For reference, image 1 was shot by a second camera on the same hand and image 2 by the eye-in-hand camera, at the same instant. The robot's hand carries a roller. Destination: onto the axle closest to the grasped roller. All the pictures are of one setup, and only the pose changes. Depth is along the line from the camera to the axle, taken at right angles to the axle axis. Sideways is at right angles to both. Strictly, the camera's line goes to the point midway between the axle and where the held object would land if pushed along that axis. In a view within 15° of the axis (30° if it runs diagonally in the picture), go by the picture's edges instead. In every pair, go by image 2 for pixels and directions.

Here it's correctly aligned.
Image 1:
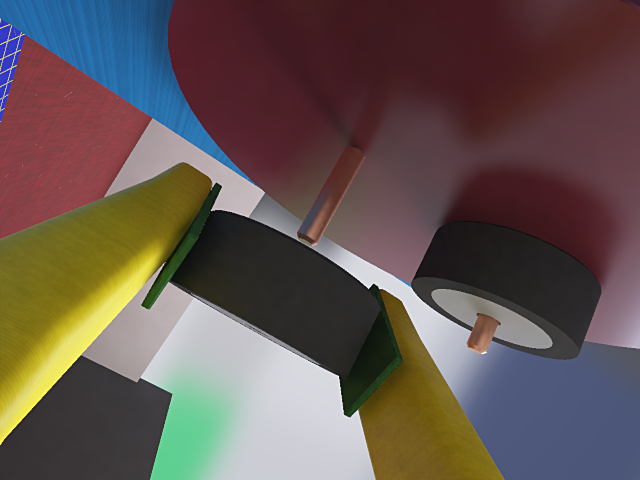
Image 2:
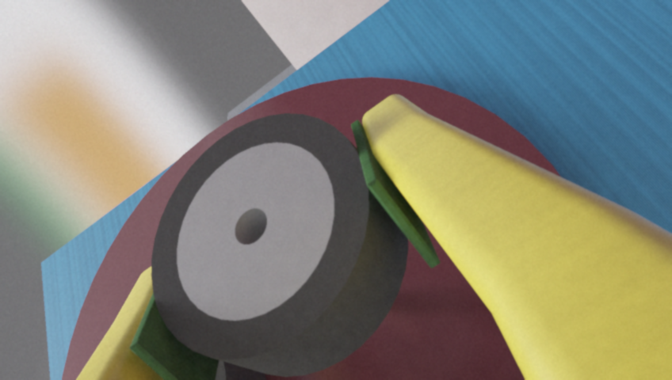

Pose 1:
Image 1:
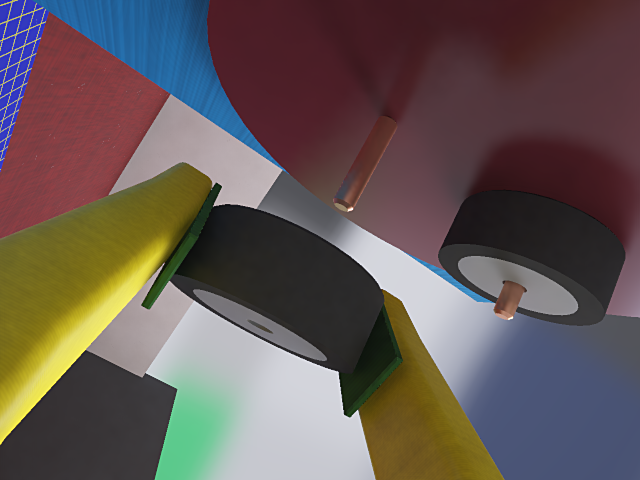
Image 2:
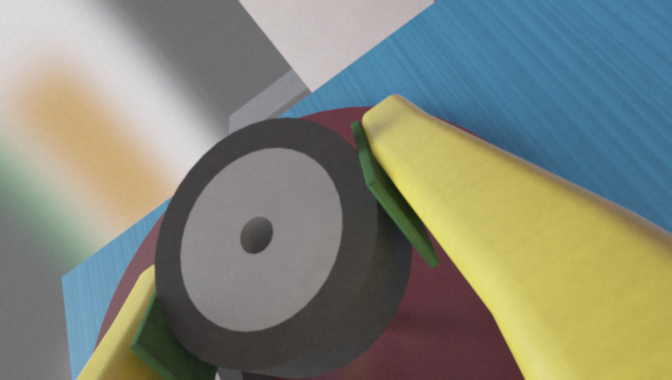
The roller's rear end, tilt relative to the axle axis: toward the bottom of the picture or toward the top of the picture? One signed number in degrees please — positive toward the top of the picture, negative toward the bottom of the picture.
-2.7

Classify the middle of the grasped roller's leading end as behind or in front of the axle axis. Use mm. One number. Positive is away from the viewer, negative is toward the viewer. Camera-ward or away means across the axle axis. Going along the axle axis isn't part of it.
-2.2

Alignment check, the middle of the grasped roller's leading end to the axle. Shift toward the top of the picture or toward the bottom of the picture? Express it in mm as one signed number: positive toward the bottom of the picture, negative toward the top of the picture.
+3.2
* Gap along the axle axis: 17.3 mm

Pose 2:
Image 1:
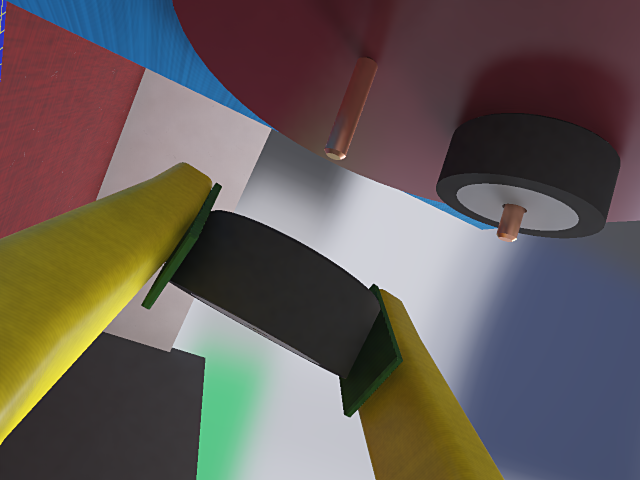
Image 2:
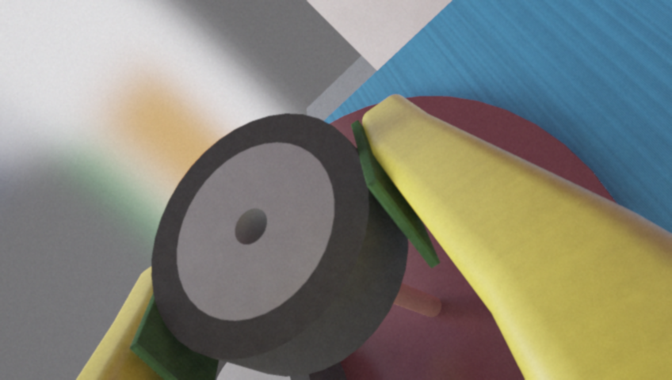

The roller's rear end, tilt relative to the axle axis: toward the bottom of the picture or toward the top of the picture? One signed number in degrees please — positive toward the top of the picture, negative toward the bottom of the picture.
+6.5

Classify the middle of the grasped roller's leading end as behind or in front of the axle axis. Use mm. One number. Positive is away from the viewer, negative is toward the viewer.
-2.0

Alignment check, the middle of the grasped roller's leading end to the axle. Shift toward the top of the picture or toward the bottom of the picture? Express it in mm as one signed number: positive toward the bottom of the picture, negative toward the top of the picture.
-0.5
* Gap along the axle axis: 28.5 mm

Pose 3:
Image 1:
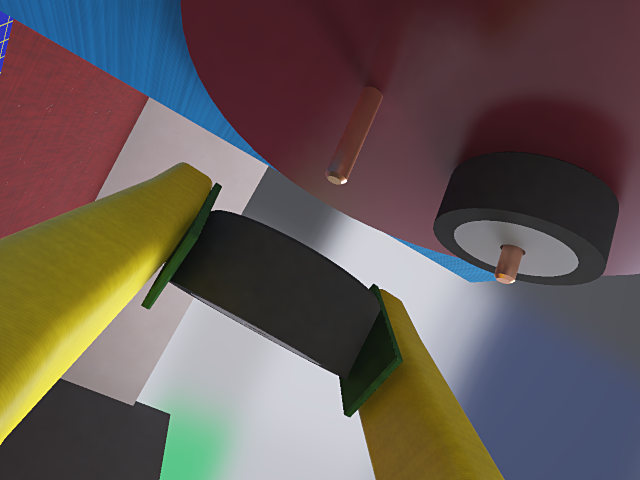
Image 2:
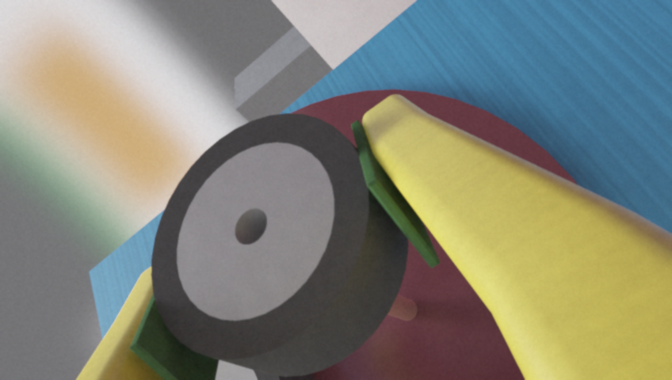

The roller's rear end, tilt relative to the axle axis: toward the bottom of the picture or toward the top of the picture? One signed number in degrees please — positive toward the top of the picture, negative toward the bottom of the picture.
+5.7

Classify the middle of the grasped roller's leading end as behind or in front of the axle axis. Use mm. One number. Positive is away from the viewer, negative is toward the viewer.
+2.4

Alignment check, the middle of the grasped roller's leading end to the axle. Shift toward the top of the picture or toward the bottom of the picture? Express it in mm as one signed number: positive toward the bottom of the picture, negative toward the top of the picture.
+2.0
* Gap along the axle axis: 22.1 mm

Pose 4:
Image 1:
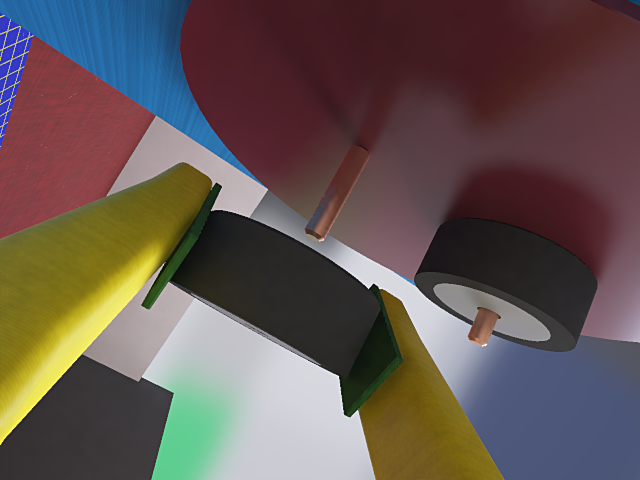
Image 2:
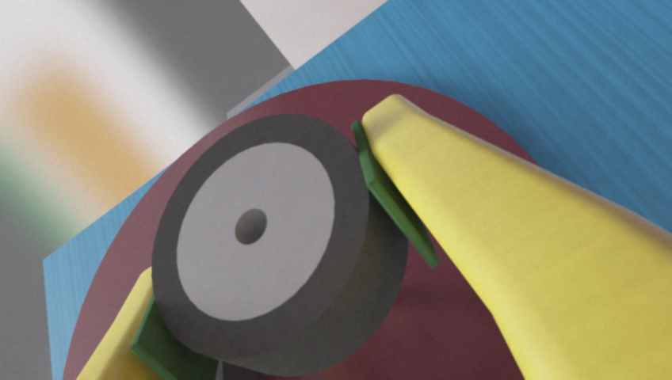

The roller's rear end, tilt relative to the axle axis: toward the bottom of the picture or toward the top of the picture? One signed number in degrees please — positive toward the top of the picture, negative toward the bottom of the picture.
0.0

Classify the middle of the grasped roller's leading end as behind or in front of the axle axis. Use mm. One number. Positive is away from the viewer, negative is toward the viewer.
-4.2
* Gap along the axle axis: 8.5 mm

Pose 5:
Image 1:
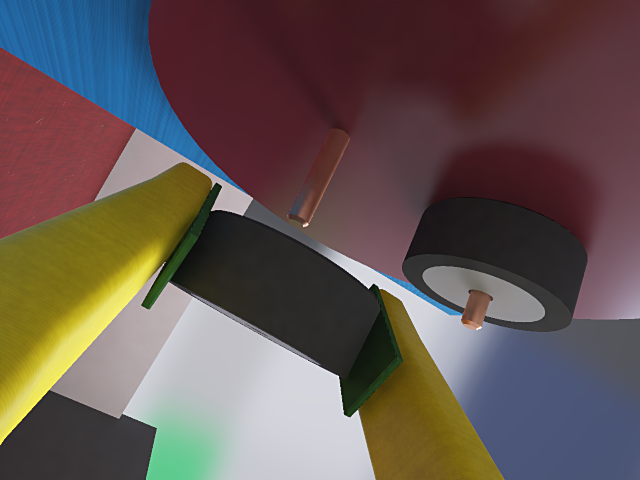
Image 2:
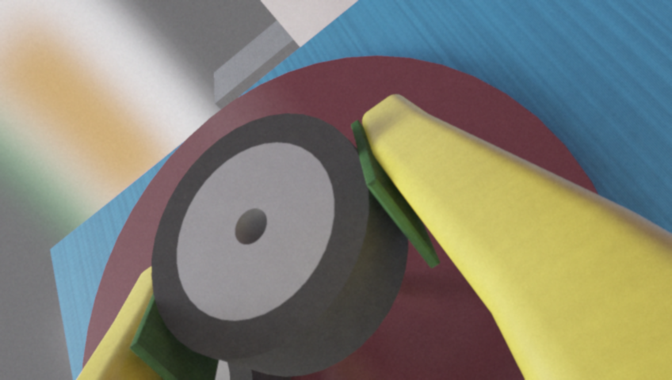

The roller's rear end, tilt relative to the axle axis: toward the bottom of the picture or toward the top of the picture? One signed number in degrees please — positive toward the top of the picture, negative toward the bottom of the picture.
+4.4

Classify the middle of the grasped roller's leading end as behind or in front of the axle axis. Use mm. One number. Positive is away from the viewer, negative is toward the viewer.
+2.3

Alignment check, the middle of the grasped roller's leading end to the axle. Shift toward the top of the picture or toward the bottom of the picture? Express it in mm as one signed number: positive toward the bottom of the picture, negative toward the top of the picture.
-2.9
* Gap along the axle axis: 8.6 mm
